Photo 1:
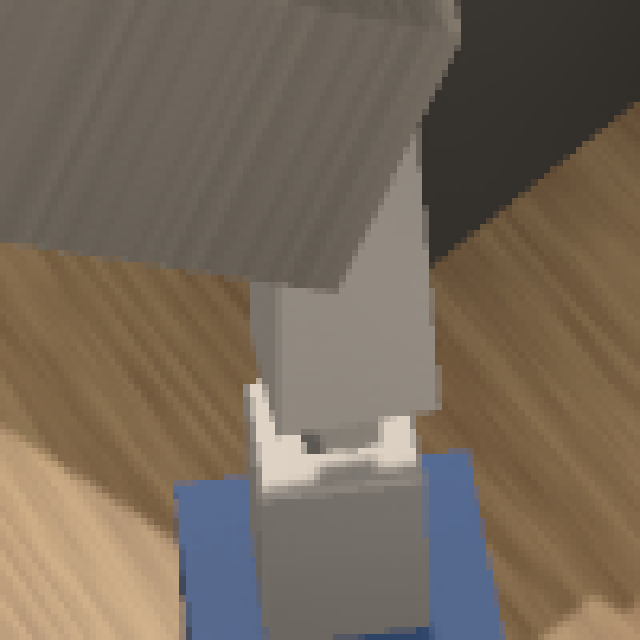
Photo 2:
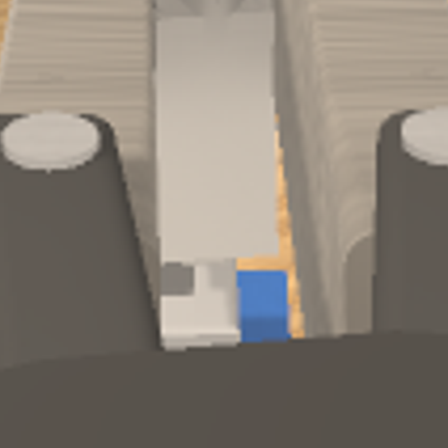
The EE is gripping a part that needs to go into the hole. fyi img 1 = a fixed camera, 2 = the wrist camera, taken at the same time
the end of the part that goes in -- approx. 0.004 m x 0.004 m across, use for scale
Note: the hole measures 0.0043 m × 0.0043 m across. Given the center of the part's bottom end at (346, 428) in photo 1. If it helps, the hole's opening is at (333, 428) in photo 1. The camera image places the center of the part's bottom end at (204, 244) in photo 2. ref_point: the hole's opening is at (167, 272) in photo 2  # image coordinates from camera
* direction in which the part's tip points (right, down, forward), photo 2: [0.03, 0.74, 0.68]
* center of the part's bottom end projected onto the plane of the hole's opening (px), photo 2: (203, 266)

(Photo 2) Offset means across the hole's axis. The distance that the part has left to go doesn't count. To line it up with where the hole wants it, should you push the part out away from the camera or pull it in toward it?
Pull in

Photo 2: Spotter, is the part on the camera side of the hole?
No
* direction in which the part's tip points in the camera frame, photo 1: [-0.02, 0.81, 0.59]
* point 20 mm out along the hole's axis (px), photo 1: (325, 207)
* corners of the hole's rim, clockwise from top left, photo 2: (139, 250), (193, 250), (195, 295), (140, 295)

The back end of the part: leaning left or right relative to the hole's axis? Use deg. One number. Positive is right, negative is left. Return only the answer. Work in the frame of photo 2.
0.1
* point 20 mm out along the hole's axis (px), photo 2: (166, 109)
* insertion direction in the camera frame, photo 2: [0.03, 0.74, 0.68]
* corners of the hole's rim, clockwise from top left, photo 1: (297, 409), (361, 402), (369, 448), (304, 455)
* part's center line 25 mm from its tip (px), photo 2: (207, 31)
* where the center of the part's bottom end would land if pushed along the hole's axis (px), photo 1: (347, 458)

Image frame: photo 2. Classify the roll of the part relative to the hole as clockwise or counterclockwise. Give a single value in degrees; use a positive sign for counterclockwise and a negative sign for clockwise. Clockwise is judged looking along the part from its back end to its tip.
4.4
